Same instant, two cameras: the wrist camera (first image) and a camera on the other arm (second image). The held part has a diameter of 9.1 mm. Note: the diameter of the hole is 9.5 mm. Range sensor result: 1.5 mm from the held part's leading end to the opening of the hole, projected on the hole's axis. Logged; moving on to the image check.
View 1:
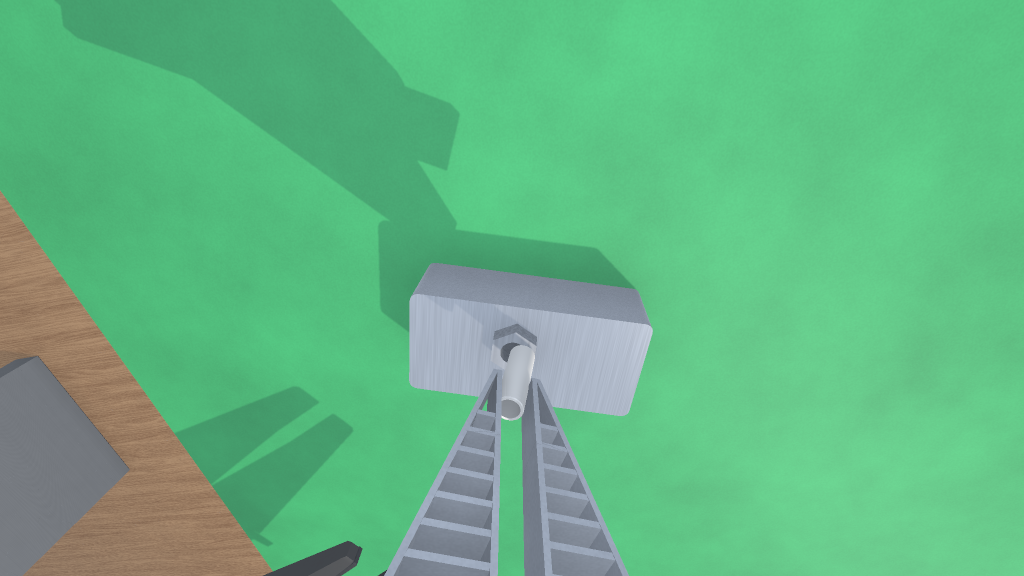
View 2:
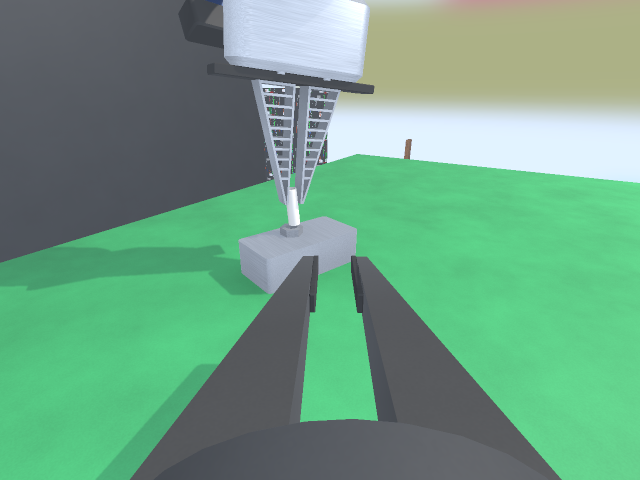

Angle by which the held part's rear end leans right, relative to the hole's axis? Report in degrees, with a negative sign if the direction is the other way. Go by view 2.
-5
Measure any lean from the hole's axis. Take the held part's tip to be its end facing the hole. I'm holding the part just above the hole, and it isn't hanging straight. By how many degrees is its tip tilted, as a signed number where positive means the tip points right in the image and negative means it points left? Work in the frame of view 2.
5°
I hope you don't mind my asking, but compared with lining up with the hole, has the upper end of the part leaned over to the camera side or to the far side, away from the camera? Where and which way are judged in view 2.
Camera side
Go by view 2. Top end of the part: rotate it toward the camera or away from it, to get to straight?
Away
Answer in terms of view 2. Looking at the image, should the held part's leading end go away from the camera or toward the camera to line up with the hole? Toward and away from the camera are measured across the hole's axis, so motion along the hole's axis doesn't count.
toward
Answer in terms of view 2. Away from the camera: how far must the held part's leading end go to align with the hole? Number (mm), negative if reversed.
-2.4
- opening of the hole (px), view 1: (513, 353)
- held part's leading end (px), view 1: (522, 356)
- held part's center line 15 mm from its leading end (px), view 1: (516, 380)
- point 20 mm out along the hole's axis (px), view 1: (508, 389)
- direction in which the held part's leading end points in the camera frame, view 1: [0.16, -0.42, 0.89]
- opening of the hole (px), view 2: (291, 226)
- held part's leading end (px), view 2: (294, 223)
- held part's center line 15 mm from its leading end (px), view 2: (292, 206)
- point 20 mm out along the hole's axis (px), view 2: (290, 202)
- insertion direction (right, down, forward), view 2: [-0.01, 0.92, 0.39]
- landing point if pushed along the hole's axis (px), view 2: (294, 225)
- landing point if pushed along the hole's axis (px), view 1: (522, 353)
